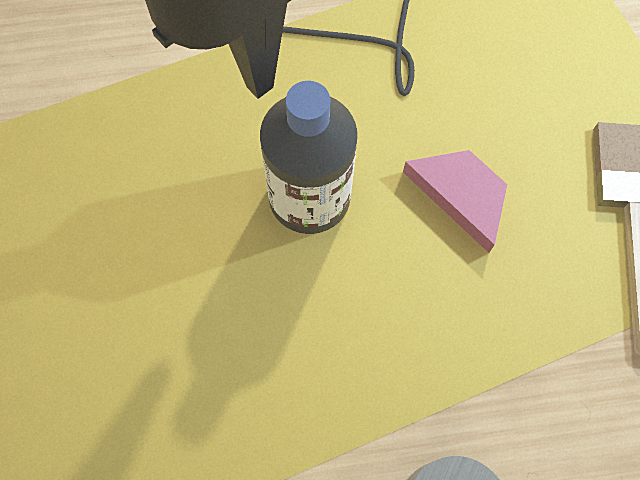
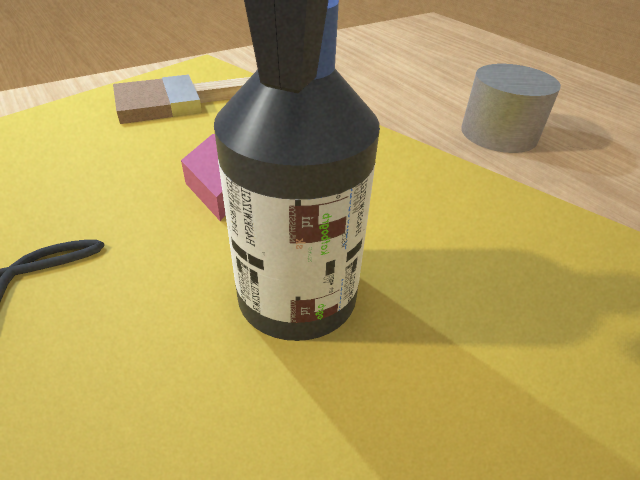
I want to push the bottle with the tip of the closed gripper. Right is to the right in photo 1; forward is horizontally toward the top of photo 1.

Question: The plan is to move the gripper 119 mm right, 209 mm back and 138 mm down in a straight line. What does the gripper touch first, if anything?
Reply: The bottle
